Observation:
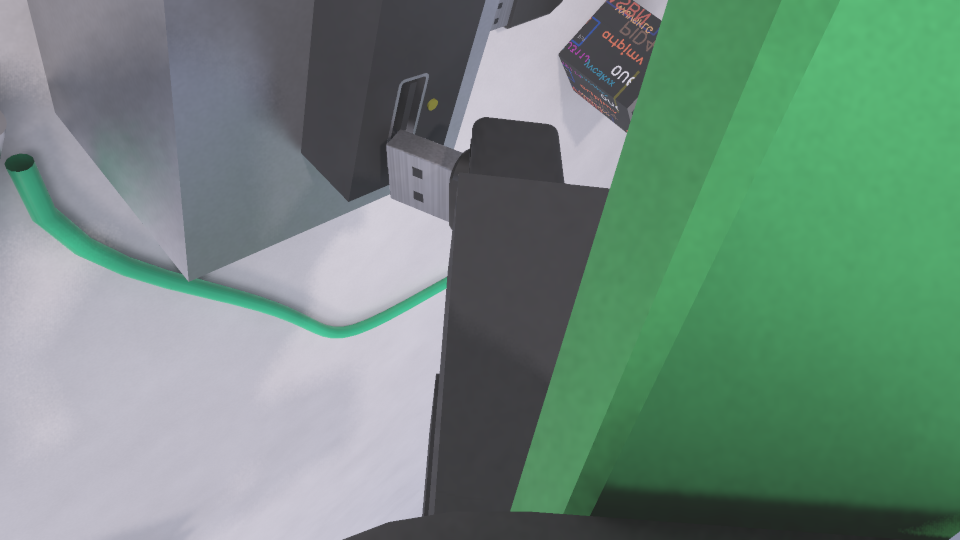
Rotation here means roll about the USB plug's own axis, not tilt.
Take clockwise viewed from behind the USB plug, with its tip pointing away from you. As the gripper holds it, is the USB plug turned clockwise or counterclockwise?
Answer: counterclockwise
